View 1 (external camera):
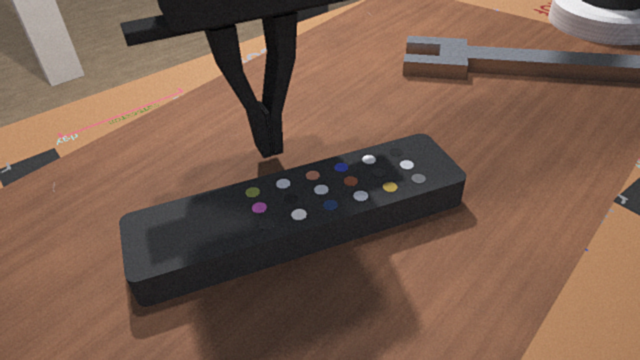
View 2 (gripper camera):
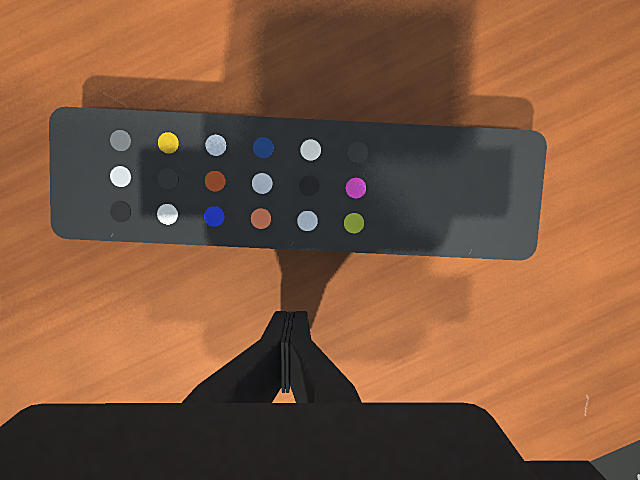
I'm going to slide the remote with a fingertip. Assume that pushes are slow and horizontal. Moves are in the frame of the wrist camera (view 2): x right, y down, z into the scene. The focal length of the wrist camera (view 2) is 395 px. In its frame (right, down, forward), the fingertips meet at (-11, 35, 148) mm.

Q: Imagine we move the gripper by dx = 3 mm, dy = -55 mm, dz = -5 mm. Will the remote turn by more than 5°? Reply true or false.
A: false
